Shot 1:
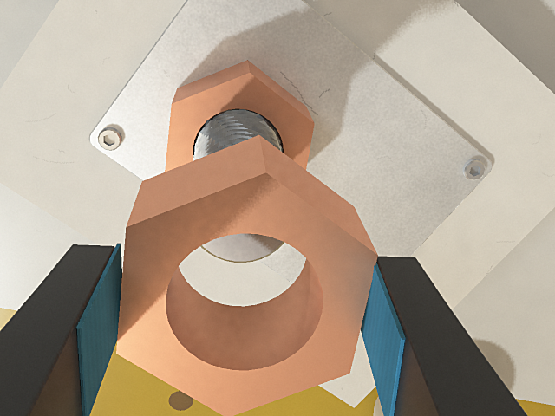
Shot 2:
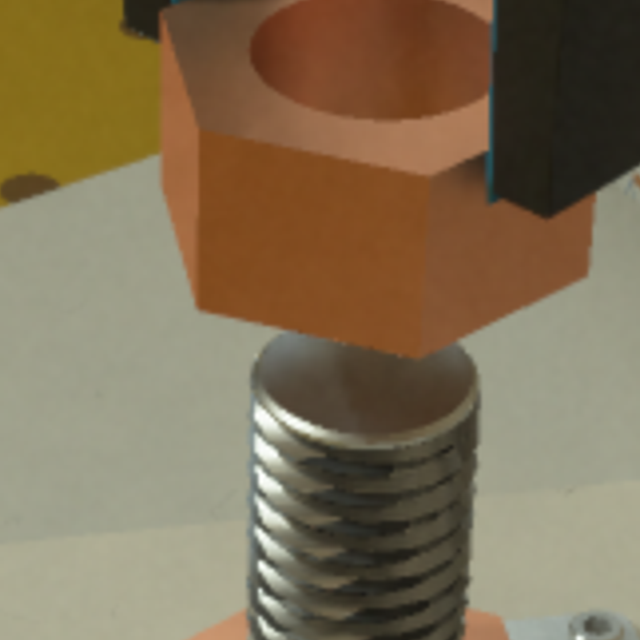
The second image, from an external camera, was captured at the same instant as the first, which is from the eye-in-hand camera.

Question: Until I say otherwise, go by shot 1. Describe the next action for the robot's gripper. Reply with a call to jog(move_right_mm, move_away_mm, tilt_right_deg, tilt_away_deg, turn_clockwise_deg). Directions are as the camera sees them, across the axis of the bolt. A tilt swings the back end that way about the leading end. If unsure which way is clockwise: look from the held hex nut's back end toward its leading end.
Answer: jog(0.2, 0.2, 0, 0, 0)
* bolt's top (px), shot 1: (241, 215)
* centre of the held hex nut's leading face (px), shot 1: (241, 248)
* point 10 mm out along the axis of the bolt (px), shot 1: (242, 235)
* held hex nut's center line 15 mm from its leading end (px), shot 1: (244, 288)
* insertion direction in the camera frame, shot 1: [-0.07, -0.38, 0.92]
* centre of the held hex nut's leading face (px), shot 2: (371, 233)
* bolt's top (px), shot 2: (366, 371)
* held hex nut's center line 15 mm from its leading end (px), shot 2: (377, 101)
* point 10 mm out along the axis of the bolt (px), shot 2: (369, 290)
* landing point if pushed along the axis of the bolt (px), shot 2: (365, 370)
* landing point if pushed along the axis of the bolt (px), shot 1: (240, 214)
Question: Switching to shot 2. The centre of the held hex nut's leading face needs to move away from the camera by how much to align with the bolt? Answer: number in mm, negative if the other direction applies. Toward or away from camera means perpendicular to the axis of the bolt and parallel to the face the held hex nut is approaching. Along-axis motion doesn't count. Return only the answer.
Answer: -0.3
